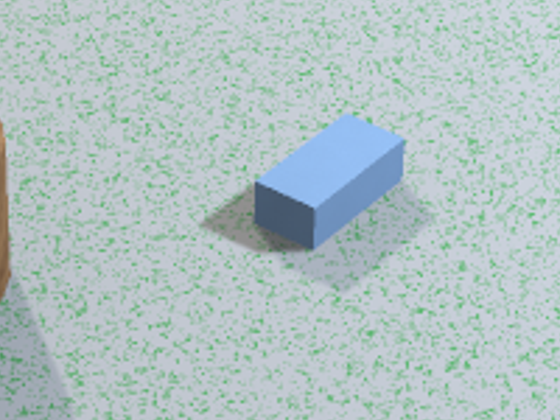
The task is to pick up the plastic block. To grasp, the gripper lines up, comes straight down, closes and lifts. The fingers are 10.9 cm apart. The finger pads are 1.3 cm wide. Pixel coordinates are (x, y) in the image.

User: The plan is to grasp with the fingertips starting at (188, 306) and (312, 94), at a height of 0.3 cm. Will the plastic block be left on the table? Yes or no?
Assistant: Yes
